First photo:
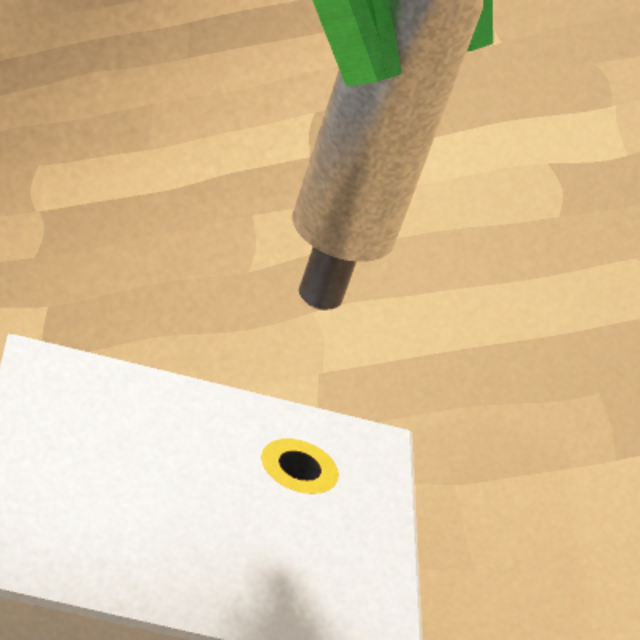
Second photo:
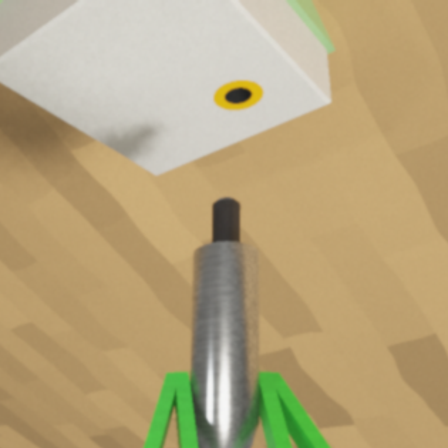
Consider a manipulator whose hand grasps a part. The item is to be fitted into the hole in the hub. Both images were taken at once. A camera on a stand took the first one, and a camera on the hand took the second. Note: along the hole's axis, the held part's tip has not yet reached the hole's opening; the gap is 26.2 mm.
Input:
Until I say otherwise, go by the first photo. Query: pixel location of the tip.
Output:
[318, 300]
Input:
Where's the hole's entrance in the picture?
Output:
[300, 465]
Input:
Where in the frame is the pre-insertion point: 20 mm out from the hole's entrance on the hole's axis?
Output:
[347, 347]
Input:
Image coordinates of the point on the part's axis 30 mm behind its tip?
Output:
[391, 91]
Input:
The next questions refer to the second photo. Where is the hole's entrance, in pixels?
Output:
[238, 95]
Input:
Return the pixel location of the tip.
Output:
[226, 201]
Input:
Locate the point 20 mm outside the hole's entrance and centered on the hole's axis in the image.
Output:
[242, 181]
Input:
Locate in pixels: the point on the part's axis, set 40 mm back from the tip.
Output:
[224, 405]
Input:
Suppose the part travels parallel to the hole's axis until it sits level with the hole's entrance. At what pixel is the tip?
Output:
[221, 84]
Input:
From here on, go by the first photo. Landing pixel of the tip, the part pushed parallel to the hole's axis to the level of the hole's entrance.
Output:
[258, 459]
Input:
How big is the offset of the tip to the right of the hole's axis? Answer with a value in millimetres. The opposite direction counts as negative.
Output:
-5.3
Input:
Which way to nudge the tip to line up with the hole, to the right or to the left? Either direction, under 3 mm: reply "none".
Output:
Right
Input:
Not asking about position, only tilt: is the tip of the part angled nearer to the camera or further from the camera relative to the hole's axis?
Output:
Further
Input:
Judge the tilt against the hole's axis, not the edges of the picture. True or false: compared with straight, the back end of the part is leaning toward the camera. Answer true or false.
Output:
true
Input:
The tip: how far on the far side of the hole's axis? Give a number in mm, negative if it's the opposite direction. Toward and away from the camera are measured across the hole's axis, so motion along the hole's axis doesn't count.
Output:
-1.8
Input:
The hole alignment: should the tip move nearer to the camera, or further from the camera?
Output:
Further
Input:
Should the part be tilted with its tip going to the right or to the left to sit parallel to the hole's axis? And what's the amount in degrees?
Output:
Left, 1.3 degrees
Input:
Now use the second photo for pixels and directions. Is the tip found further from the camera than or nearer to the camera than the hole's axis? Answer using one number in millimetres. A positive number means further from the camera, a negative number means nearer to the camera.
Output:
-4.5
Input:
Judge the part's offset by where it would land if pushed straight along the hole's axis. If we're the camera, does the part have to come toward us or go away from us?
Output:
away from us
